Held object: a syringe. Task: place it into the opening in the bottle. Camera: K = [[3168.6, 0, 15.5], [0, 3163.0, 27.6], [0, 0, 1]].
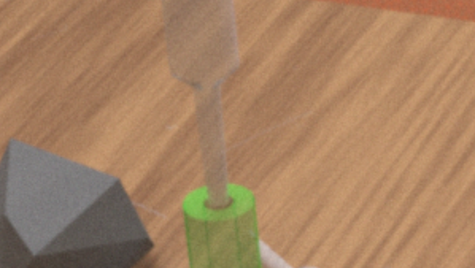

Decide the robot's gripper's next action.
It's lined up and straight, so slide it straight in.
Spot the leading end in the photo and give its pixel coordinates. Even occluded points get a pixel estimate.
(218, 201)
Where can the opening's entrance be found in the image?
(218, 202)
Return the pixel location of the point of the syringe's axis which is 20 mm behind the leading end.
(205, 81)
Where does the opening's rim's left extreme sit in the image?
(203, 203)
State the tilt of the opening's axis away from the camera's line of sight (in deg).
59
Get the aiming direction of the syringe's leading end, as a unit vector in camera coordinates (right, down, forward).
[0.12, 0.88, 0.46]
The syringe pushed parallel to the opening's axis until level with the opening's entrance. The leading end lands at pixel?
(218, 202)
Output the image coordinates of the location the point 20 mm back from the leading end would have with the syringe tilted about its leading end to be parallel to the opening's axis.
(205, 81)
